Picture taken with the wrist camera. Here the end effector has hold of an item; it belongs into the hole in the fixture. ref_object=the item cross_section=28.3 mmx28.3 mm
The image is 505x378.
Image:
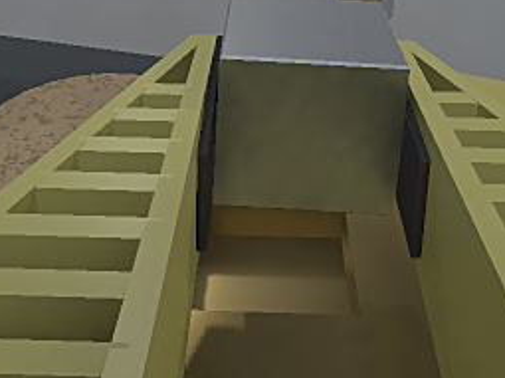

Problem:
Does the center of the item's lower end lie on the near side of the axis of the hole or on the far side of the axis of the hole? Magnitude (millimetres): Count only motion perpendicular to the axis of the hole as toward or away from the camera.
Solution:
1.9 mm to the near side
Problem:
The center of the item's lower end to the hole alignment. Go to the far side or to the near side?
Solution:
far side
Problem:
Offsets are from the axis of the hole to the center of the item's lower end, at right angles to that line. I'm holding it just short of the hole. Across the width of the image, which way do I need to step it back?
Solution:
To the left.
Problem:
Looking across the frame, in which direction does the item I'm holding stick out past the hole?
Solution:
To the right.
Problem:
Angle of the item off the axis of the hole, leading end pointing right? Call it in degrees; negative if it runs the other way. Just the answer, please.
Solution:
-1.7
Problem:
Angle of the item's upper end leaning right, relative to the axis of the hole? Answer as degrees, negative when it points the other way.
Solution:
+1.7
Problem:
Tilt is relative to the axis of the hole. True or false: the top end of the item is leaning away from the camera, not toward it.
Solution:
True
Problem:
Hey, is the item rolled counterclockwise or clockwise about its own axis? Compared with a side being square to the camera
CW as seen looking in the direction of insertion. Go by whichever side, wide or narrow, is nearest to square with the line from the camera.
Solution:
counterclockwise
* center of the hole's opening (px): (272, 248)
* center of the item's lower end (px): (299, 160)
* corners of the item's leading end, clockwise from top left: (226, 116), (367, 124), (390, 215), (215, 204)
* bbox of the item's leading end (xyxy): [215, 116, 390, 215]
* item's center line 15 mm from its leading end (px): (305, 81)
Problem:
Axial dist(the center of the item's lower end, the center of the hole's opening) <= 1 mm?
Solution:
no
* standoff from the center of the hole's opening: 20.5 mm
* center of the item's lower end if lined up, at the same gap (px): (276, 152)
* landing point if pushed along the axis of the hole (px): (295, 257)
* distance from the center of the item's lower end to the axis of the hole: 4.6 mm
